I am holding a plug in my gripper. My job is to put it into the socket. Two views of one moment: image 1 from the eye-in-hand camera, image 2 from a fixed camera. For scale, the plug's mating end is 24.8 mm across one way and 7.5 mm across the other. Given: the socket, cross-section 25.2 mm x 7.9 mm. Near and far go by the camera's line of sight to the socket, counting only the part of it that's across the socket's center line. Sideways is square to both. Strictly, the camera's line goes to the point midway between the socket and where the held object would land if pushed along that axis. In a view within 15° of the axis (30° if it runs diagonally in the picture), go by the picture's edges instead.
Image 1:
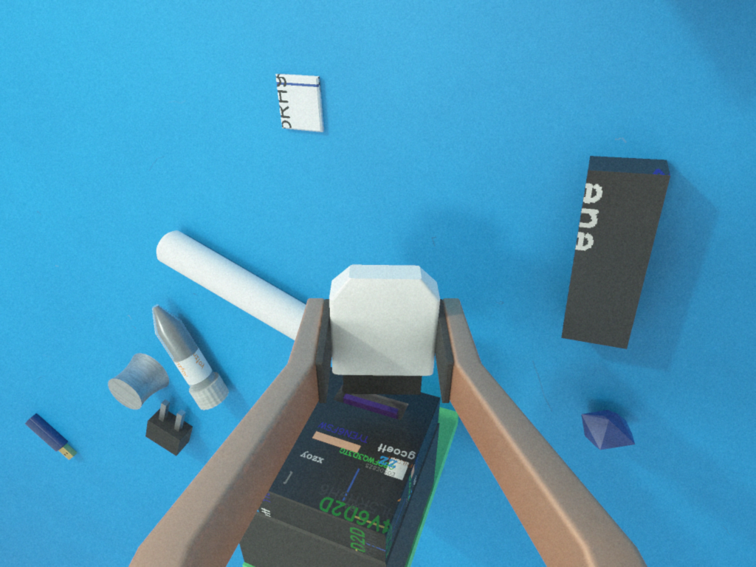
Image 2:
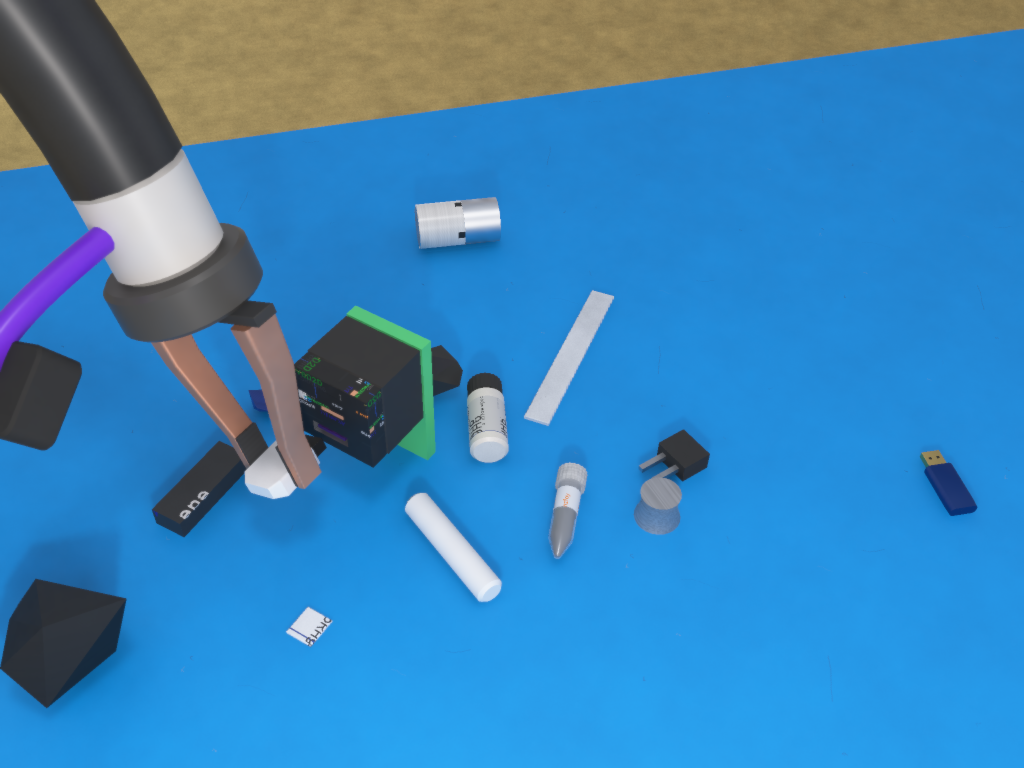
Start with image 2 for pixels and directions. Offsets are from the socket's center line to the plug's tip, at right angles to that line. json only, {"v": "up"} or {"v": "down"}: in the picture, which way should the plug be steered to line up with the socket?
{"v": "down"}
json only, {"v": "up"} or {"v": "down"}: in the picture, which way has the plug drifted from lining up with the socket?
{"v": "up"}
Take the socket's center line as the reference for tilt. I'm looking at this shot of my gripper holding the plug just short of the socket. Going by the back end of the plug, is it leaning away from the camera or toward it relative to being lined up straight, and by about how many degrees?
Away from the camera, 2.2°
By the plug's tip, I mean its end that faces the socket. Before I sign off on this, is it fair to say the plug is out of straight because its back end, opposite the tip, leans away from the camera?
Yes
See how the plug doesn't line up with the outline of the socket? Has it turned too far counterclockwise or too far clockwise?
counterclockwise
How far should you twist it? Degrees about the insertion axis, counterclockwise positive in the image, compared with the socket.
-21.5
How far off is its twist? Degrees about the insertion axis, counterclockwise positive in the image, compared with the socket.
+21.5
